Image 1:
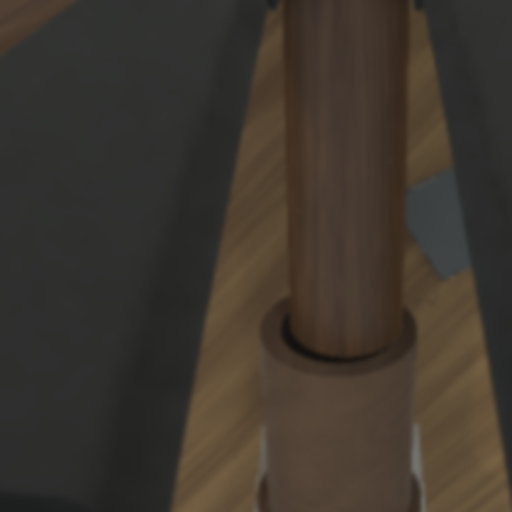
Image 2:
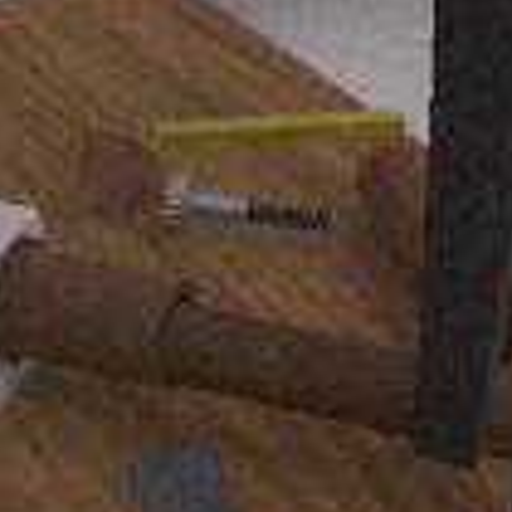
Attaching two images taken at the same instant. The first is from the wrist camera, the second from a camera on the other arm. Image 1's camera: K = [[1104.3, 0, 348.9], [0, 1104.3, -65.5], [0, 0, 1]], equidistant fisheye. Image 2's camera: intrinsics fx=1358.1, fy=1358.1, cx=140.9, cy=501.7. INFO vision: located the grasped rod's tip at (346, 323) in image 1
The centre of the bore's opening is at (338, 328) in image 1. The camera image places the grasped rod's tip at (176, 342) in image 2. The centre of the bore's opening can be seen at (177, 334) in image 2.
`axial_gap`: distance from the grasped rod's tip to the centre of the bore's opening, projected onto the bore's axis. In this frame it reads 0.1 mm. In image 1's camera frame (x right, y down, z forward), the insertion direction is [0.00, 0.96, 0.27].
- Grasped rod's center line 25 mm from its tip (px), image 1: (346, 182)
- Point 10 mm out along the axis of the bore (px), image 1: (338, 275)
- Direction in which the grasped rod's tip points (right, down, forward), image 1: [0.00, 0.96, 0.27]
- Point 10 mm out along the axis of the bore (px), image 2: (222, 344)
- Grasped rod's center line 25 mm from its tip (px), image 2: (289, 367)
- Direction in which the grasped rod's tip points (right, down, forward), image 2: [-0.92, -0.24, 0.31]
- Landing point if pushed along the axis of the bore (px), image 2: (175, 342)
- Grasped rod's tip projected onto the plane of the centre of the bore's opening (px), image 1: (346, 324)
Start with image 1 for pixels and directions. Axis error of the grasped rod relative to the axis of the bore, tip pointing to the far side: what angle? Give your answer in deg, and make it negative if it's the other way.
0
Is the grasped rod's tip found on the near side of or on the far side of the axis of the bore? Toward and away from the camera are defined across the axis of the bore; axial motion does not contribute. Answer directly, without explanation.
Far side
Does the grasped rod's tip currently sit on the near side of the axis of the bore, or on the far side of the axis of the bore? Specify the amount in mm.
1.2 mm to the far side
